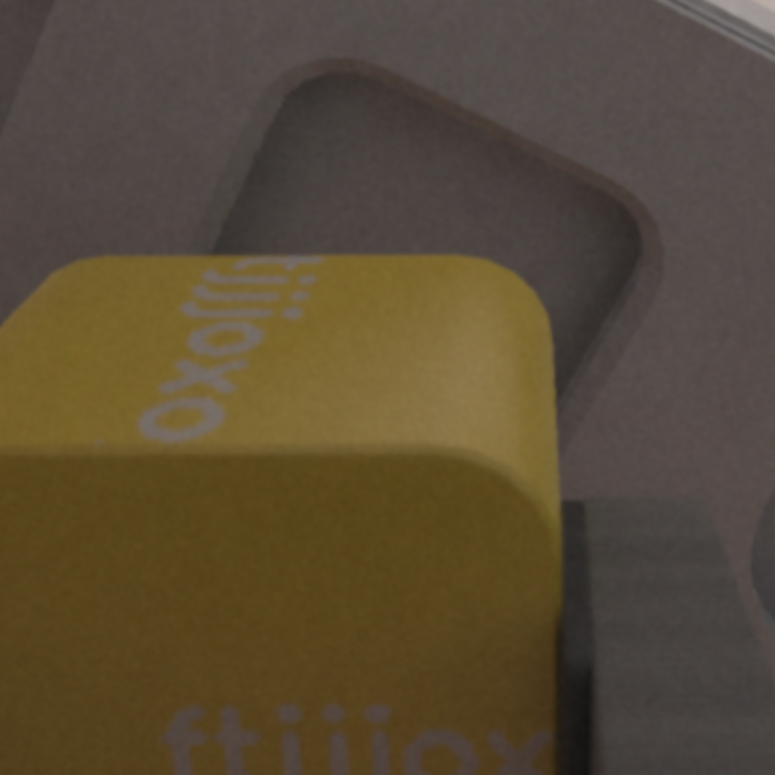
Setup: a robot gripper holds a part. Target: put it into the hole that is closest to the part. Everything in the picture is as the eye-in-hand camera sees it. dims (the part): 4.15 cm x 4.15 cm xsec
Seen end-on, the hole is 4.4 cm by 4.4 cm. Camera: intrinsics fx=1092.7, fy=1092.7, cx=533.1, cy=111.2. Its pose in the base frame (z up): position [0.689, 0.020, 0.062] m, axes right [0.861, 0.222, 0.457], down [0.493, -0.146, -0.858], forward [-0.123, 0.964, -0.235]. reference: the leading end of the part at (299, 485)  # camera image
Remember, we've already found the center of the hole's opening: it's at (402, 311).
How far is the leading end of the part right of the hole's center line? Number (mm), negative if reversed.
-5

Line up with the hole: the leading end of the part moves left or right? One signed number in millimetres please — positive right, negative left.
5

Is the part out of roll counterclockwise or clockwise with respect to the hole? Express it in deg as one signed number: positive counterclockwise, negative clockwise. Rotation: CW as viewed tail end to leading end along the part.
27

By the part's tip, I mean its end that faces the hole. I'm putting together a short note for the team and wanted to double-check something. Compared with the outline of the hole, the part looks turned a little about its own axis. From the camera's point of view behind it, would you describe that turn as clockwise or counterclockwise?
Counterclockwise

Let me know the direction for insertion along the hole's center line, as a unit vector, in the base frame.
[-0.25, 0.97, 0.00]

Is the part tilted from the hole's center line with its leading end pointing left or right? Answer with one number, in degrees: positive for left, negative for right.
1

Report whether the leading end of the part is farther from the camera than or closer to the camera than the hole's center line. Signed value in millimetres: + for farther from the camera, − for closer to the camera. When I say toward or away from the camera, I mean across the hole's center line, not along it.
2

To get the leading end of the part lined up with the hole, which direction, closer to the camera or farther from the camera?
Closer

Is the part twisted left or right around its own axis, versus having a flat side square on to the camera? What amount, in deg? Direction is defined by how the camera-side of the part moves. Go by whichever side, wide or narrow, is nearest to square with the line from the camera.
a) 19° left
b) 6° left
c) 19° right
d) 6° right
a

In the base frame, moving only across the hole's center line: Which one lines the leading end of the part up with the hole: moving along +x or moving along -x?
+x

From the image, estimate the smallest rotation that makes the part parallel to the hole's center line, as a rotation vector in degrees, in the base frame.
[-1, 0, -1]

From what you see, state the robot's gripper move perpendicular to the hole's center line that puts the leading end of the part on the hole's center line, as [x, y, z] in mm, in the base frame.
[4.0, 1.0, 2.7]

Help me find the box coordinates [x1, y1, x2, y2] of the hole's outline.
[141, 47, 674, 542]

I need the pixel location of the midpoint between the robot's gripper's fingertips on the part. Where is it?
(254, 597)

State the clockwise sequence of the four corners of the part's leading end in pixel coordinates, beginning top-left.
(12, 254), (552, 252), (550, 688), (76, 690)

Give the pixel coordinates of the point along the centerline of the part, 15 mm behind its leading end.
(256, 618)

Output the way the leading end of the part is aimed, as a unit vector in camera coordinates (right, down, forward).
[-0.01, -0.28, 0.96]

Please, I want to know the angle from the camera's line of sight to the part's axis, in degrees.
37

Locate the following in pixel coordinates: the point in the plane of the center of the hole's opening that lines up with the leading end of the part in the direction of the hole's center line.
(358, 315)
